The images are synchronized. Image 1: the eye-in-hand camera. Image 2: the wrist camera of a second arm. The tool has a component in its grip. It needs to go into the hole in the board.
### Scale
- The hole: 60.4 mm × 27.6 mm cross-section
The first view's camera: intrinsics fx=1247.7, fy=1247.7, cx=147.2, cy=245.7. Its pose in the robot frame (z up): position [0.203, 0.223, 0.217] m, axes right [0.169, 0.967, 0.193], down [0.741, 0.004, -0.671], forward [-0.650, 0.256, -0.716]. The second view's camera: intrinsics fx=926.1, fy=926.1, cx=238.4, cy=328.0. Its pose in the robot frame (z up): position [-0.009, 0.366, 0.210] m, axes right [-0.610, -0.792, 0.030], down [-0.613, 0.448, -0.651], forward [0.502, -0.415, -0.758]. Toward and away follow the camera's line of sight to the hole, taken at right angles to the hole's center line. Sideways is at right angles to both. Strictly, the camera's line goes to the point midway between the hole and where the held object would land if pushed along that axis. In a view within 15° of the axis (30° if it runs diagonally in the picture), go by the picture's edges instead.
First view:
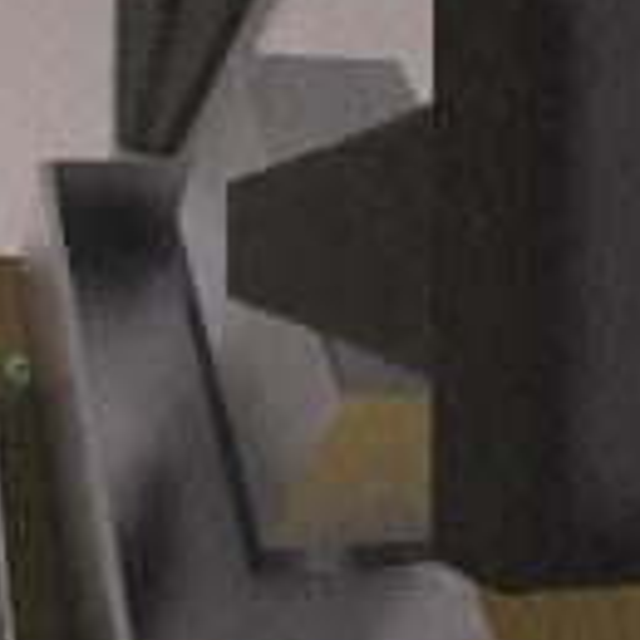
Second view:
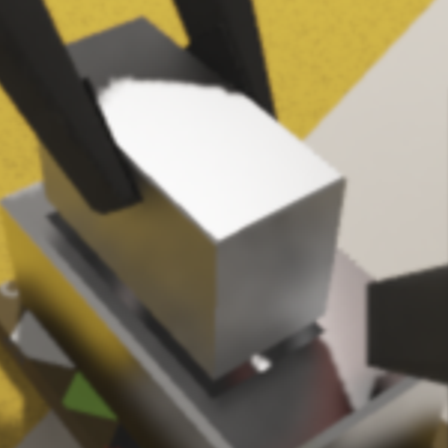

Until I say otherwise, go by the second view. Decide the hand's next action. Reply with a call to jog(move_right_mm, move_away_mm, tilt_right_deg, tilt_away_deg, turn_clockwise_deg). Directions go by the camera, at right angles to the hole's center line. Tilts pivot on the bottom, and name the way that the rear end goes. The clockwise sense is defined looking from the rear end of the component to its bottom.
jog(-0.1, 0.2, 0, 0, 0)
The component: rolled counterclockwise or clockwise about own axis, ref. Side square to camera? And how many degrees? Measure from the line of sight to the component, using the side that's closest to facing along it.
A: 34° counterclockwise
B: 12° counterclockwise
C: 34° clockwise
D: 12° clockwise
A
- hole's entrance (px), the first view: (292, 385)
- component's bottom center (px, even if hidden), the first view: (300, 367)
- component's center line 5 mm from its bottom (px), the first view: (309, 346)
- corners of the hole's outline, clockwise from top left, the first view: (167, 236), (325, 237), (441, 563), (250, 576)
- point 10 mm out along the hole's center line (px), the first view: (311, 344)
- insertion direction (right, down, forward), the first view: [-0.19, 0.67, 0.72]
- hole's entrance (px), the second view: (178, 270)
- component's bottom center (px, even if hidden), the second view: (178, 256)
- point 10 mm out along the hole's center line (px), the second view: (177, 235)
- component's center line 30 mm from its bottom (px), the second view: (176, 135)
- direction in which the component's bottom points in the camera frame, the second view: [-0.03, 0.65, 0.76]
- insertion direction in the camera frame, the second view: [-0.03, 0.65, 0.76]
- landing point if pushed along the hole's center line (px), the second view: (179, 271)
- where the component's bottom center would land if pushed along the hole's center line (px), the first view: (292, 384)
